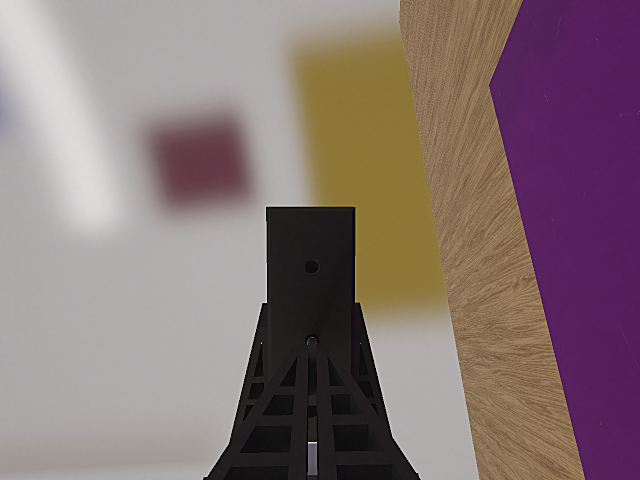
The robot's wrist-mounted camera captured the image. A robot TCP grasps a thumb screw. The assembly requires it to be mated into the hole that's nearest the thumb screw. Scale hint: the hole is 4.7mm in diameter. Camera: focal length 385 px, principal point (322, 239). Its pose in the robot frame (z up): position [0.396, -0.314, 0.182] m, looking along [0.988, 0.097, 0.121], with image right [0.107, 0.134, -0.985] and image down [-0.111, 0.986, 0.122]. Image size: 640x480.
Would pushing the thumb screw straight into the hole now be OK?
Yes. It's lined up and straight, so push it straight in.

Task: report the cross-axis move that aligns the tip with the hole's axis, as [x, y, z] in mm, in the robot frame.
[0.0, -0.3, 0.0]

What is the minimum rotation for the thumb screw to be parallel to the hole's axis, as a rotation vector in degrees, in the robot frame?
[0, 0, 0]

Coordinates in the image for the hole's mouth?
(312, 340)

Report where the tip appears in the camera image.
(312, 341)

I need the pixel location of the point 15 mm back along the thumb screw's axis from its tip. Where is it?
(312, 357)

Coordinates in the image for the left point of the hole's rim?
(305, 340)

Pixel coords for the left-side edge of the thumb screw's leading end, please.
(306, 341)

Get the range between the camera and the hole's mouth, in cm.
14.7 cm

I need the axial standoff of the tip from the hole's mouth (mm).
0 mm

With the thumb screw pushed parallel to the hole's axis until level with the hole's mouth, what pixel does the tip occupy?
(312, 341)
